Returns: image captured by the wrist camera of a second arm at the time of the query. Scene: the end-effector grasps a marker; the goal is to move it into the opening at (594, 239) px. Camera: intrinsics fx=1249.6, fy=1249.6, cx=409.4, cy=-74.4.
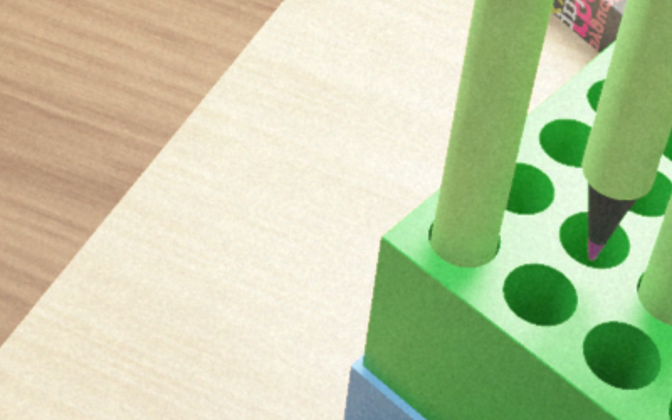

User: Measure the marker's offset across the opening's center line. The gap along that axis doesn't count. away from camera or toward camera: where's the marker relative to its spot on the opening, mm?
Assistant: toward camera, 10.5 mm
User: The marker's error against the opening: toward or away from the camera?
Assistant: Toward
